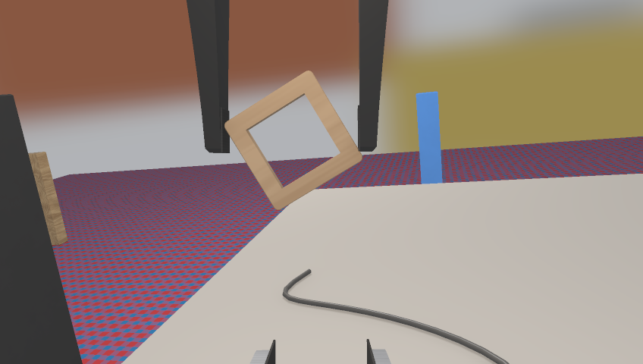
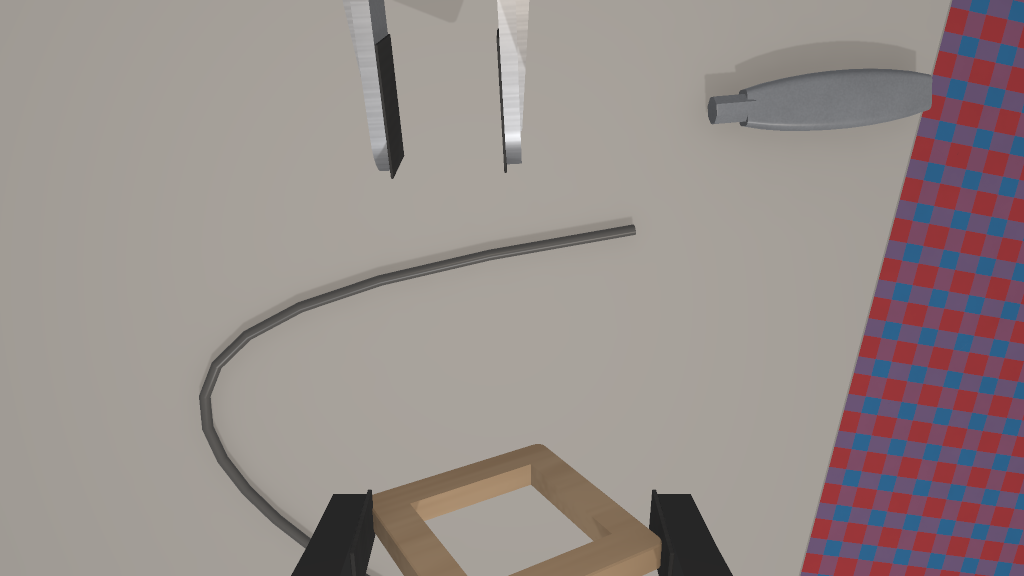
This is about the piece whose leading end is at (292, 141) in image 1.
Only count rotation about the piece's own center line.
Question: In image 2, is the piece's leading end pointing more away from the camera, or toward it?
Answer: Toward

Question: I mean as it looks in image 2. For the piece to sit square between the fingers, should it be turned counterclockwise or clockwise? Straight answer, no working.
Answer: Clockwise
